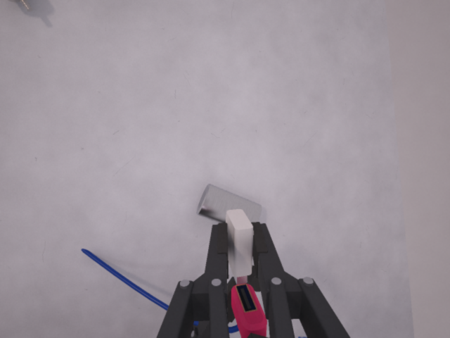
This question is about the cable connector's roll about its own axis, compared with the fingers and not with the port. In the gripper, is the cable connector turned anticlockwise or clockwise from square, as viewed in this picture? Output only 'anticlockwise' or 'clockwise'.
anticlockwise
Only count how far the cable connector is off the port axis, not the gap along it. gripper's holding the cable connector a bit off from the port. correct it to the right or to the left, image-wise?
to the right
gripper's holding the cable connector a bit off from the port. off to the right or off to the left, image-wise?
to the left
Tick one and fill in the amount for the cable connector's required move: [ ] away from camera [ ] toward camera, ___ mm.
Toward camera, 11 mm
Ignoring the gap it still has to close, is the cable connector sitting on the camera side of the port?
No
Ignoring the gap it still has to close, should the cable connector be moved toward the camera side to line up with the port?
Yes
